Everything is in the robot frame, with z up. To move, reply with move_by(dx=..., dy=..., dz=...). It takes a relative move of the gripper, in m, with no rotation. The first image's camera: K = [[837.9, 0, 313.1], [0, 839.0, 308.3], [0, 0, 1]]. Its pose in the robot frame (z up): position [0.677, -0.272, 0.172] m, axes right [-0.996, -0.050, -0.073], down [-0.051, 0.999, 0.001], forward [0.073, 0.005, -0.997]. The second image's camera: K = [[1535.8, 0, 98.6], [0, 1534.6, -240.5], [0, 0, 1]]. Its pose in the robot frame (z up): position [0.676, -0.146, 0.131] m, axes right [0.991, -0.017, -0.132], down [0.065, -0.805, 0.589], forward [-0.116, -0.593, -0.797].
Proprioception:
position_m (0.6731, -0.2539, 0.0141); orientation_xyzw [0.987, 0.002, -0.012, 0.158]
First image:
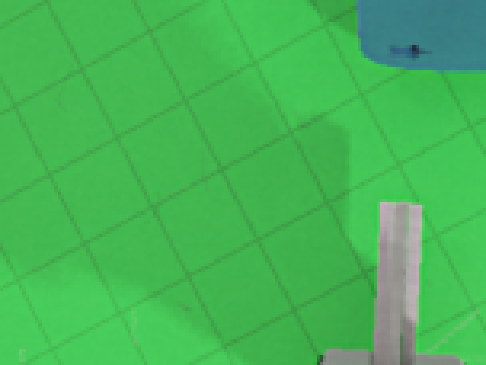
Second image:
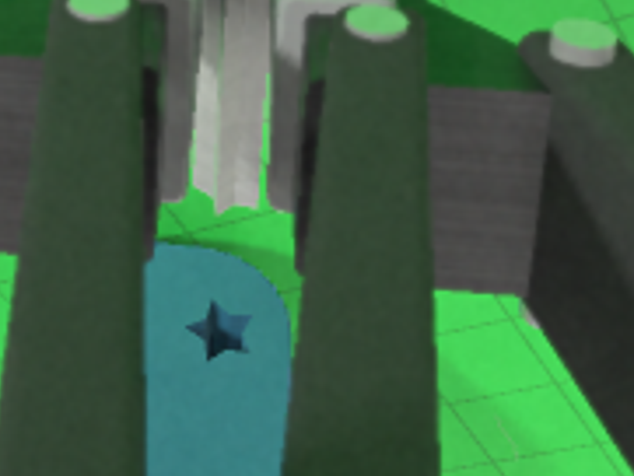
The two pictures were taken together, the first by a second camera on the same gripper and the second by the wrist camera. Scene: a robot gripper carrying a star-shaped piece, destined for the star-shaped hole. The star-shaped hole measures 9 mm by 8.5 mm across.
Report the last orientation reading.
[0.987, 0.002, -0.012, 0.158]
